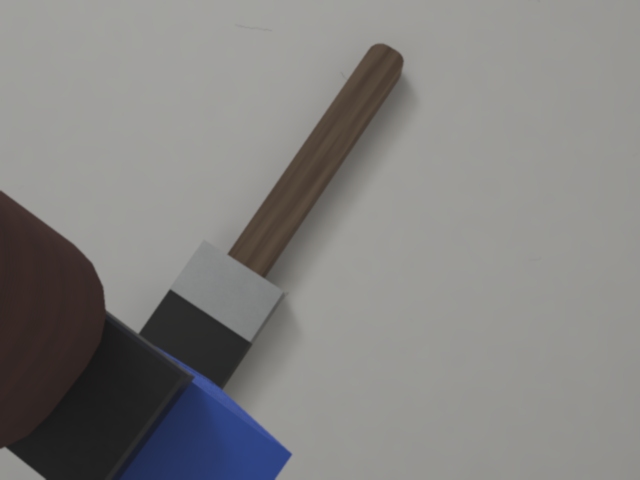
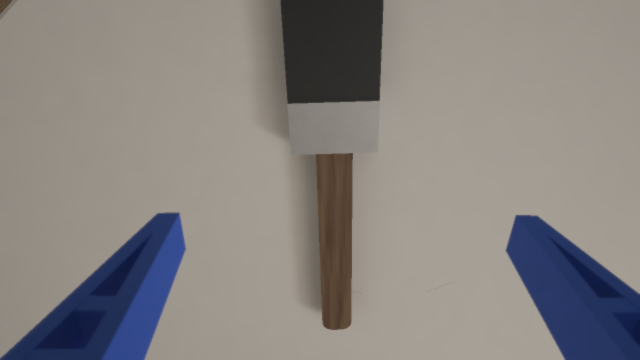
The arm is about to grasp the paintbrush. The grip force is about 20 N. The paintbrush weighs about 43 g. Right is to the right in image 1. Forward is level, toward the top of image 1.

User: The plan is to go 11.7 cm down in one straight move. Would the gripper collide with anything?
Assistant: No
